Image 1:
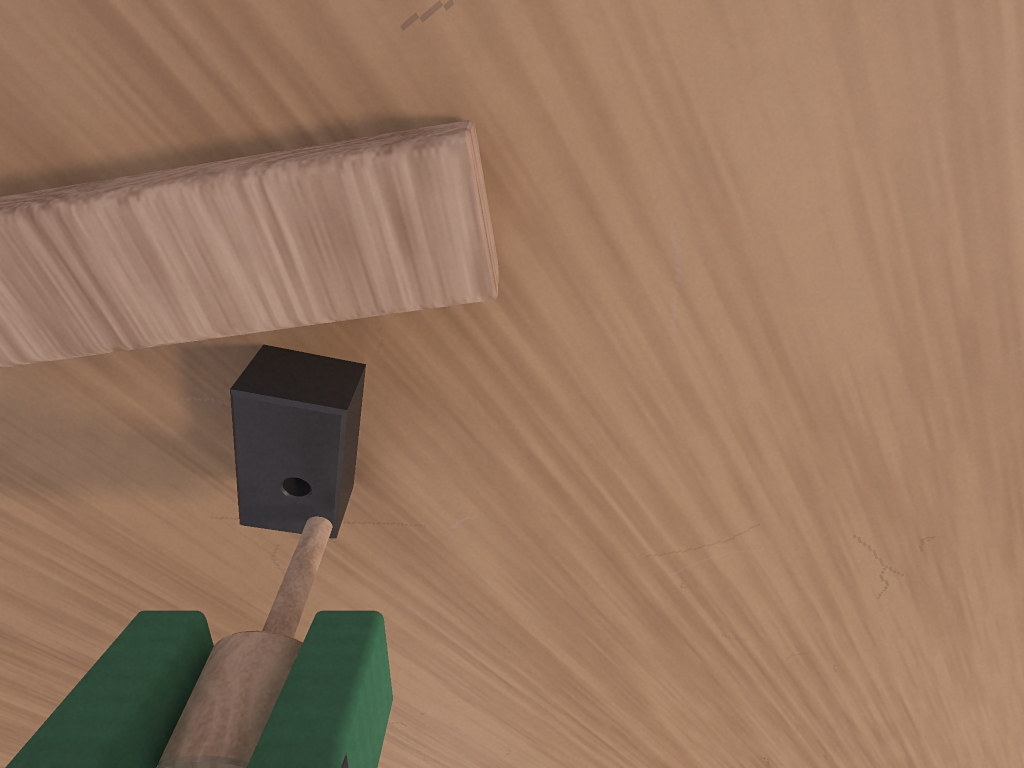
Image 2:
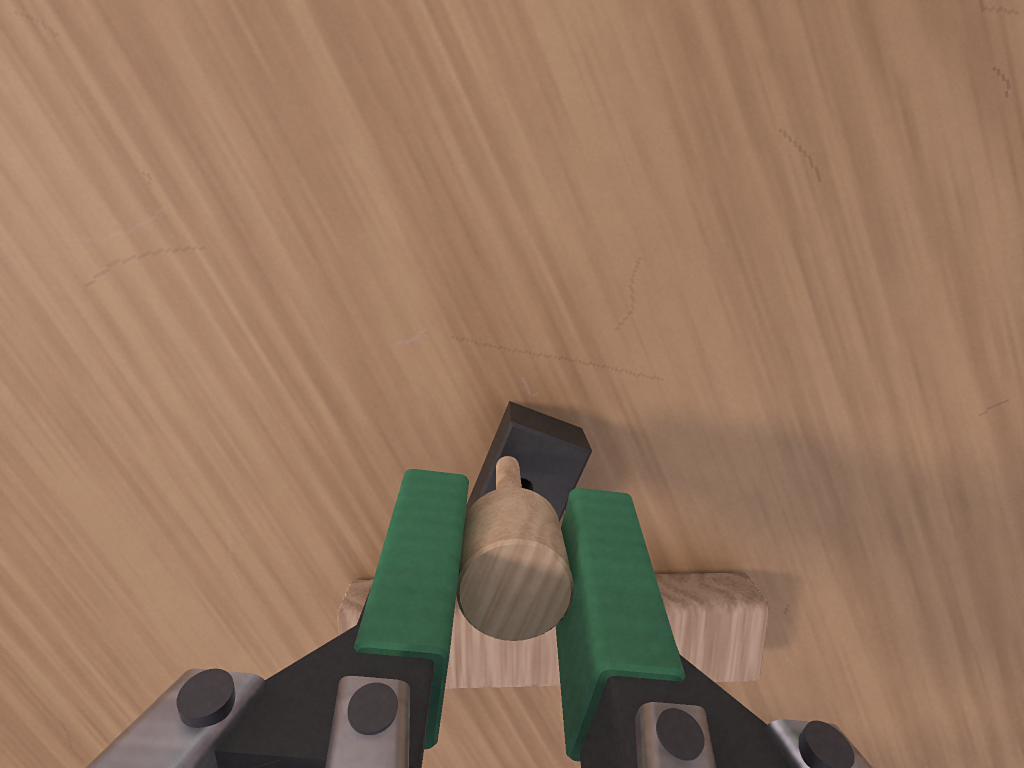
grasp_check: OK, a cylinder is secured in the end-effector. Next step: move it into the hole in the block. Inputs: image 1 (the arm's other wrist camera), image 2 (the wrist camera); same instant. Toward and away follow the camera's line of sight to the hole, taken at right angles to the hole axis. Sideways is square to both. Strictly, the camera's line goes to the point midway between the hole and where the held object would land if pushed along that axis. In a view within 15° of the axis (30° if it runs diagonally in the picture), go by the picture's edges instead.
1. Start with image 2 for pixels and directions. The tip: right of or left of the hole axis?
Left

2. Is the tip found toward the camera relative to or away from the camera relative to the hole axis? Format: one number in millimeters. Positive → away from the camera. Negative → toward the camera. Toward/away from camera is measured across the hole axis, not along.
-7

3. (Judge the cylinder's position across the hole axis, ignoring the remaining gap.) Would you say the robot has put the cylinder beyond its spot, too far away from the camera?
No

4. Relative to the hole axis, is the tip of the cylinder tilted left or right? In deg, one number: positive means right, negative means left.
-1
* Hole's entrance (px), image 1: [295, 488]
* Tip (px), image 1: [319, 525]
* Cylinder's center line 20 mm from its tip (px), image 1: [282, 621]
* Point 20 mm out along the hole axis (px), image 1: [255, 578]
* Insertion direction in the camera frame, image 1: [-0.01, -0.57, 0.82]
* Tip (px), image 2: [507, 466]
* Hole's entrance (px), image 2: [521, 490]
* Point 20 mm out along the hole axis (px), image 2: [525, 538]
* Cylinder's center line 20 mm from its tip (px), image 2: [510, 512]
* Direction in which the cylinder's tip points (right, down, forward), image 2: [-0.03, -0.26, 0.97]
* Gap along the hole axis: 3 mm
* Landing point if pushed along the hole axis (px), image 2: [507, 460]
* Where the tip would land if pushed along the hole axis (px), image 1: [324, 511]

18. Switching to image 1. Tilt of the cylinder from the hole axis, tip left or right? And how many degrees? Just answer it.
0°

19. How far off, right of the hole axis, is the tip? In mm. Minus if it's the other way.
+7

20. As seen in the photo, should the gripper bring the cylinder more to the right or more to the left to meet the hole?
It should bring it more to the left.
